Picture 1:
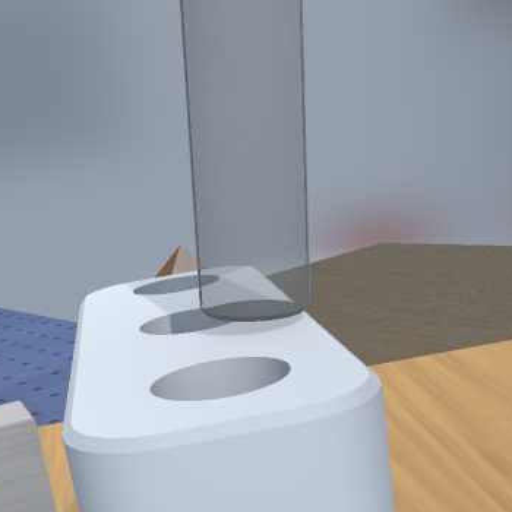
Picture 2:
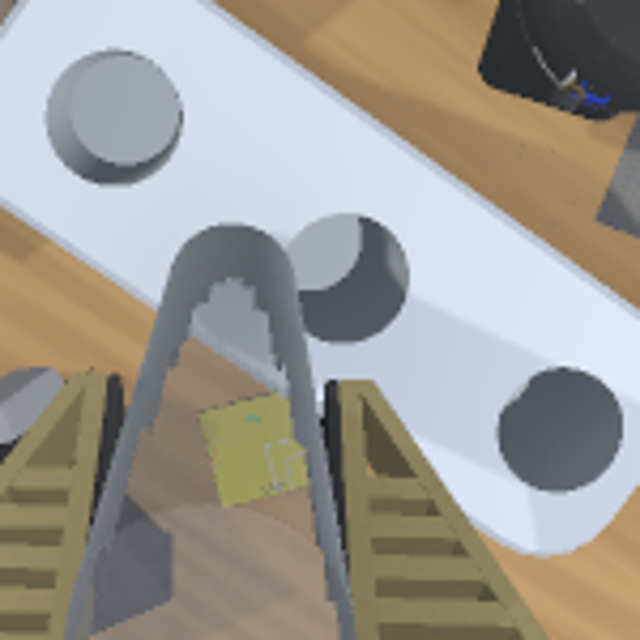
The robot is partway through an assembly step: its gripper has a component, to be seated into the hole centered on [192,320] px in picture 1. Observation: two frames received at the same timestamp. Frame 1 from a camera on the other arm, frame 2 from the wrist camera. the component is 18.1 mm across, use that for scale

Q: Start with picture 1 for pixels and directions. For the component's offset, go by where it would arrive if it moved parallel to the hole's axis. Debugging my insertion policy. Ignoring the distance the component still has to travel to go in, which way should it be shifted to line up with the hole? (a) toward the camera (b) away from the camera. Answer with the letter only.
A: b
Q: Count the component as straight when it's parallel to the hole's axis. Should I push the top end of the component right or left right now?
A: Left
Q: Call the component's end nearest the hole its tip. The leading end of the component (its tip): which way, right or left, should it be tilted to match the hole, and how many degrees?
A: Right, 6°
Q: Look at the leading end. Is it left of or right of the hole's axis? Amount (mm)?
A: Right, 10.8 mm
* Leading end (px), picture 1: (255, 310)
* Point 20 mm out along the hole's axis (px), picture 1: (173, 206)
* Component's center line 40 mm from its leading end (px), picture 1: (243, 47)
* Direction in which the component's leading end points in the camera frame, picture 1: [0.05, 0.94, 0.33]
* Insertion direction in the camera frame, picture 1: [0.15, 0.94, 0.32]
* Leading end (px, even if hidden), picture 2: (232, 284)
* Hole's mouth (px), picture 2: (344, 279)
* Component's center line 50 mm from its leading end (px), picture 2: (223, 416)
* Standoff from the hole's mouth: 2.6 mm
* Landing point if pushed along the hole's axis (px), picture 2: (231, 280)
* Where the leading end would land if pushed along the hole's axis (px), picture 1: (257, 325)
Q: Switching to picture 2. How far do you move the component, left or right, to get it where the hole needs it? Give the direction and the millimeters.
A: 16.6 mm right
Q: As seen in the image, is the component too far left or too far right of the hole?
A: Too far left
